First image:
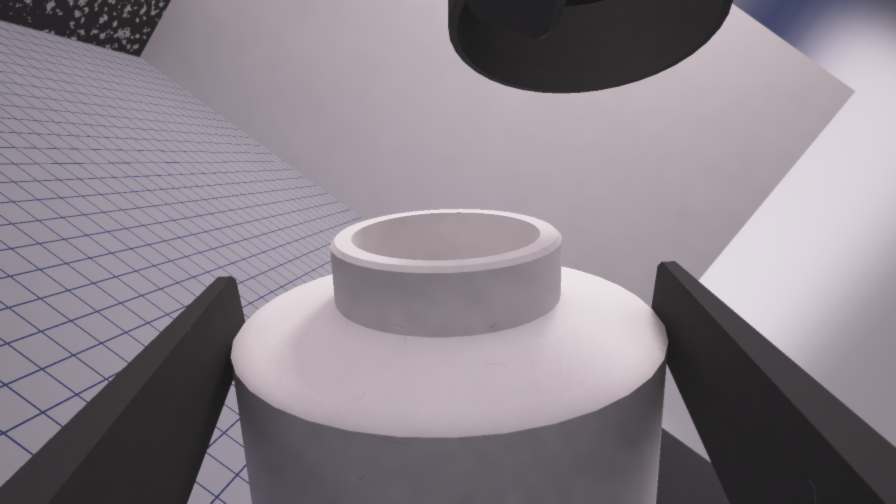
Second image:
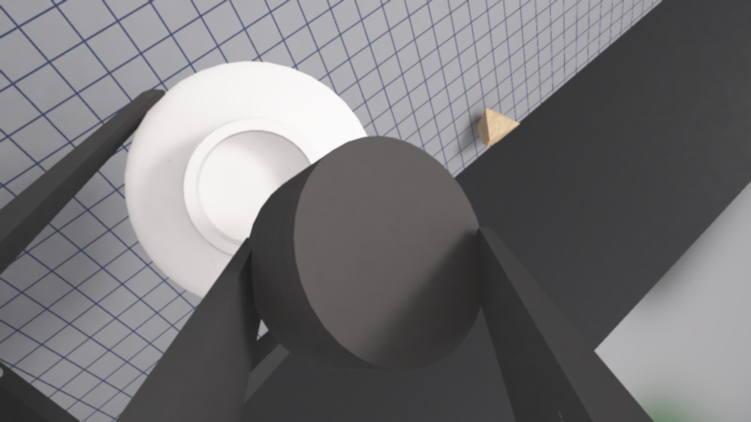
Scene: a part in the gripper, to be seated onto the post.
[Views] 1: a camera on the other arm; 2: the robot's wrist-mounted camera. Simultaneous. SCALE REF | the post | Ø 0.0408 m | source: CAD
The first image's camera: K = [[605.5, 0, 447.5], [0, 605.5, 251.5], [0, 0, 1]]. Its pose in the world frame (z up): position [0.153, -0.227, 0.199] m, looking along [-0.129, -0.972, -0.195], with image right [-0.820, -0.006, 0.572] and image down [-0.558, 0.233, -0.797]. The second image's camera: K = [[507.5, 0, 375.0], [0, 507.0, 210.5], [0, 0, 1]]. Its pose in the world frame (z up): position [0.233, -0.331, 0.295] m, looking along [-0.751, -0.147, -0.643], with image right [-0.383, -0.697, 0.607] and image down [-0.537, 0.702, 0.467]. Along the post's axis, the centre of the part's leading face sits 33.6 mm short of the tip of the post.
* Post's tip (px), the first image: (445, 232)
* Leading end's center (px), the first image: (584, 28)
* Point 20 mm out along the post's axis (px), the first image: (441, 118)
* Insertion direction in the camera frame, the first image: [0.03, 0.96, 0.28]
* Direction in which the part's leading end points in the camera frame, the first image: [-0.01, 0.97, -0.23]
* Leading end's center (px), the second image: (342, 265)
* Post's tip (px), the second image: (257, 189)
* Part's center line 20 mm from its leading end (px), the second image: (394, 249)
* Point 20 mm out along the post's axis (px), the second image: (257, 193)
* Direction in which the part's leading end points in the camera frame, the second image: [-0.56, 0.24, 0.79]
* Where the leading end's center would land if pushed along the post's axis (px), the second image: (323, 243)
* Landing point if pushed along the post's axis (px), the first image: (578, 225)
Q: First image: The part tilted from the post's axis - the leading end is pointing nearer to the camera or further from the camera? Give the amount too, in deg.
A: Nearer, 29°
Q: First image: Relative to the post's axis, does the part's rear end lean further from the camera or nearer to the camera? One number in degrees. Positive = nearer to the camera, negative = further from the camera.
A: -29
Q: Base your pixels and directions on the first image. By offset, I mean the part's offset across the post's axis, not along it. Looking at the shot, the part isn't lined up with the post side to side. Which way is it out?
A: Right
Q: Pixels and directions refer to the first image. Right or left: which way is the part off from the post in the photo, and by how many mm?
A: Right, 23.7 mm
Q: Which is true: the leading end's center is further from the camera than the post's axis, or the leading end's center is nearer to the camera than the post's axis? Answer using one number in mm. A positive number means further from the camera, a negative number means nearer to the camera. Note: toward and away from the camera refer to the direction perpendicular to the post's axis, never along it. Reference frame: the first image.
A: 4.8
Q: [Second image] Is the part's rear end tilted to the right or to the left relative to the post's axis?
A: Right
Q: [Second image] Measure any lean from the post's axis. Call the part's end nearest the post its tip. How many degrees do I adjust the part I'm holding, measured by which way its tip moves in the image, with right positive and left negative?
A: 22°
